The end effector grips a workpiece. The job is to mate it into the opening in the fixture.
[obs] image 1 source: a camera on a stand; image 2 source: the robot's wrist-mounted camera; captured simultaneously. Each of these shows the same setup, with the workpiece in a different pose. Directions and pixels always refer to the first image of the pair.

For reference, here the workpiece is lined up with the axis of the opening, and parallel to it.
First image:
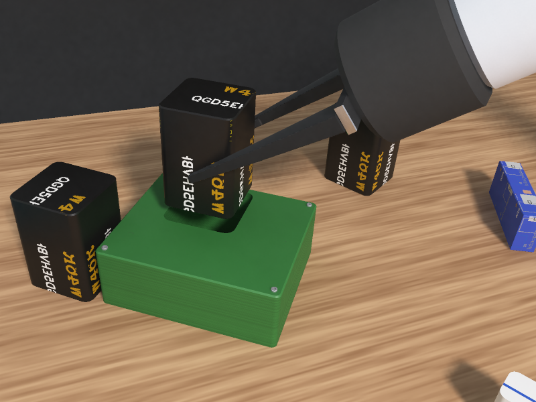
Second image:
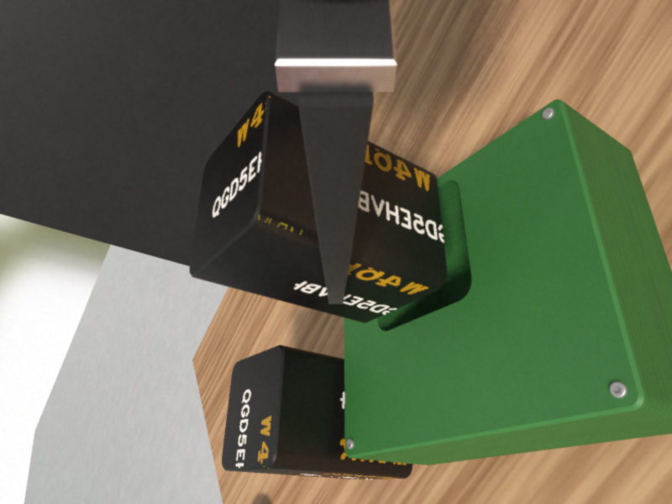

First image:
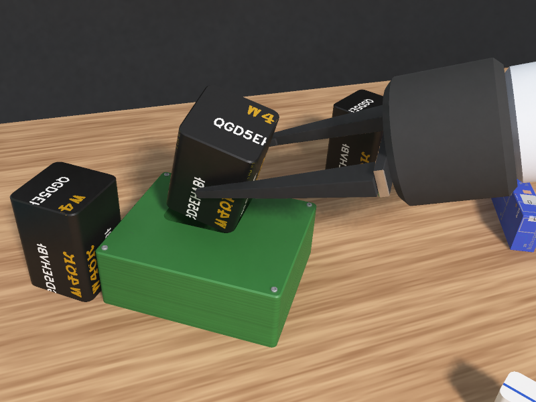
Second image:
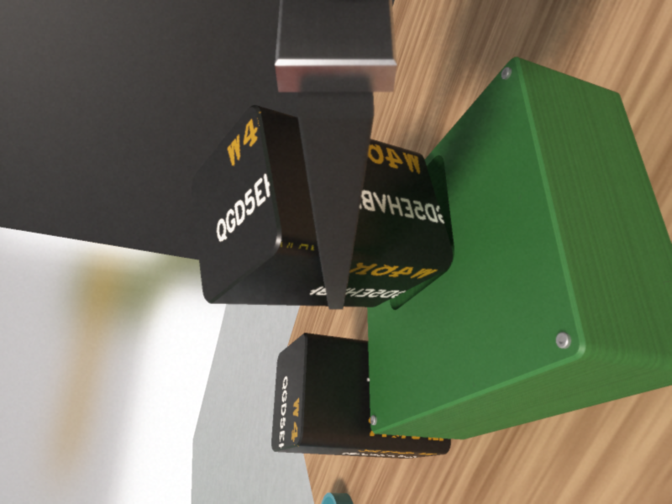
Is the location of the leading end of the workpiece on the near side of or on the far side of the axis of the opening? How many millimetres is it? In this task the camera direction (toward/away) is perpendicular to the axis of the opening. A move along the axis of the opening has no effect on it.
Near side, 3.2 mm
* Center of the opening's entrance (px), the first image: [209, 205]

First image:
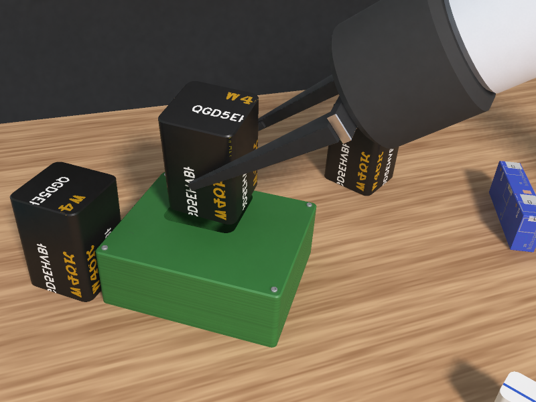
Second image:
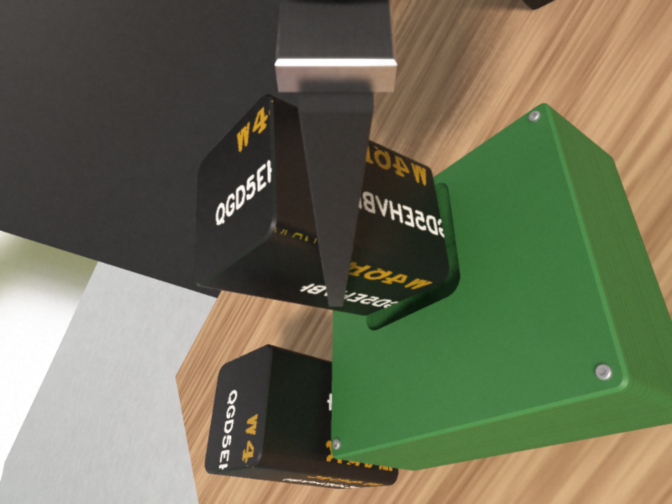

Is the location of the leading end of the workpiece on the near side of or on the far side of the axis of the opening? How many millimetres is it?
Far side, 0.6 mm
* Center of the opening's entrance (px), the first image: [209, 205]

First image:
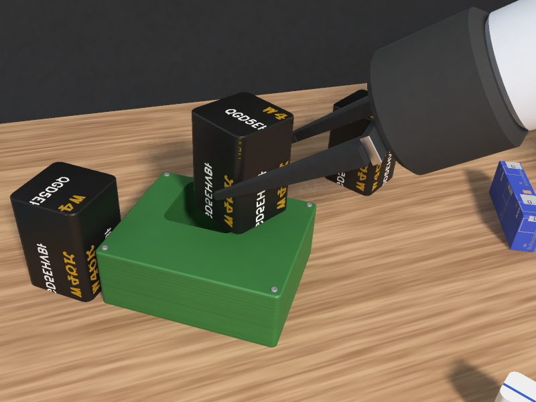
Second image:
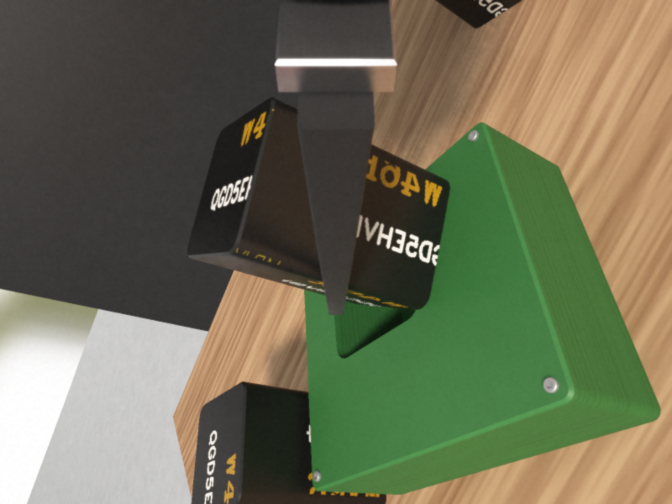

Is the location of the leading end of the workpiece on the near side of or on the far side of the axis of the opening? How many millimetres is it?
Near side, 1.9 mm
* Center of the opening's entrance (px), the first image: [209, 205]

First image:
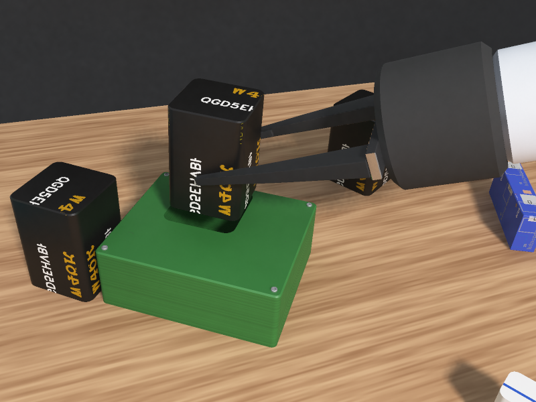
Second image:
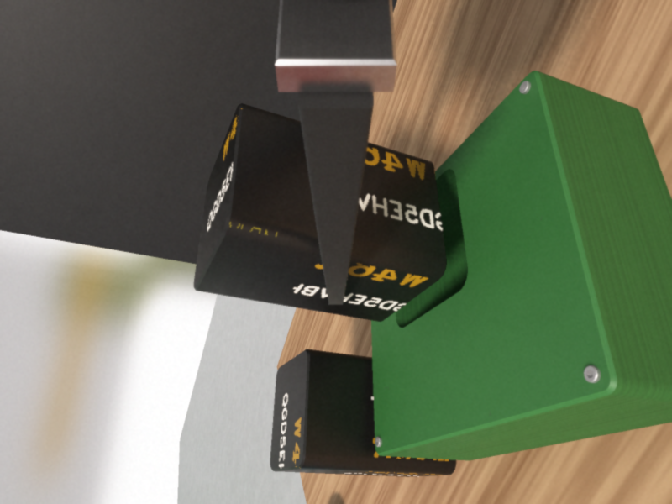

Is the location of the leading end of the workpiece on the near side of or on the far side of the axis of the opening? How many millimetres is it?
Near side, 2.9 mm
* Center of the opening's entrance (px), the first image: [209, 205]
